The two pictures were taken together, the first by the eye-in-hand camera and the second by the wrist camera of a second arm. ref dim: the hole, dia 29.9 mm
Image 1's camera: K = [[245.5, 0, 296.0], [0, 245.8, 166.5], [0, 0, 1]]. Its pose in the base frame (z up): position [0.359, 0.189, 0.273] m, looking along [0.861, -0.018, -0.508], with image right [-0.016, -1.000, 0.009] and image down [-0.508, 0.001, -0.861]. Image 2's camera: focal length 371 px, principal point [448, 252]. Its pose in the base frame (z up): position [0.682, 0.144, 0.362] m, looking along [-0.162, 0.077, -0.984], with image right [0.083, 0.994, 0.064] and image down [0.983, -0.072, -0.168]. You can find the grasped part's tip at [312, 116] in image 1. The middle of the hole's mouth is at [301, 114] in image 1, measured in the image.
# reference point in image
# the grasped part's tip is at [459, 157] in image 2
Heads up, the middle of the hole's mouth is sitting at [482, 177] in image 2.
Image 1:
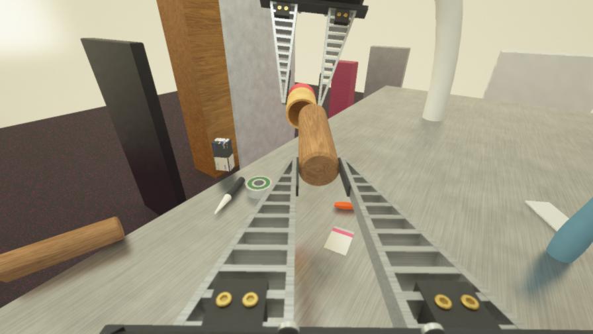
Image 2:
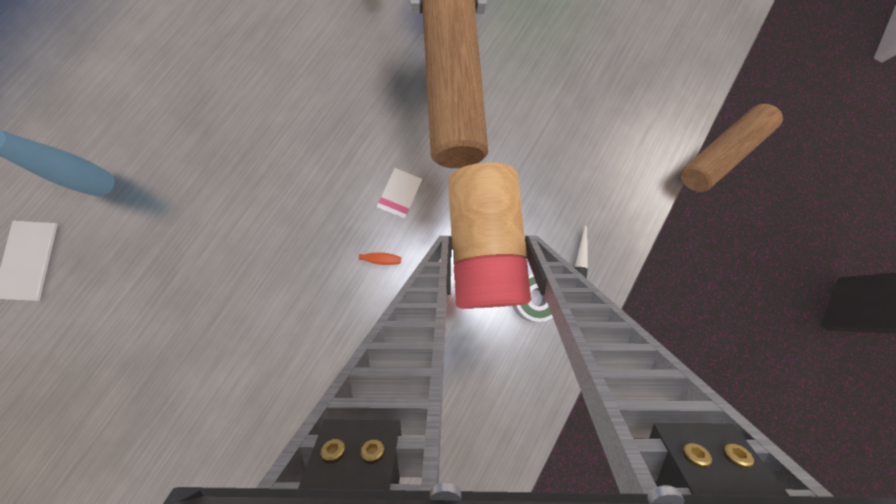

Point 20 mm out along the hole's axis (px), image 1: [302, 121]
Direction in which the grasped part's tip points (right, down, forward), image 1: [0.01, -0.54, 0.84]
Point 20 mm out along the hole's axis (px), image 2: [479, 141]
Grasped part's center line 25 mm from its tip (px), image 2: [456, 112]
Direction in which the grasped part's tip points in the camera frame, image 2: [0.06, 0.98, -0.20]
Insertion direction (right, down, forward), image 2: [0.06, 0.98, -0.20]
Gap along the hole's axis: 10.2 mm
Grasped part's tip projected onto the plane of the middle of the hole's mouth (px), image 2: [461, 177]
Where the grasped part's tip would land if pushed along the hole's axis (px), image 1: [312, 113]
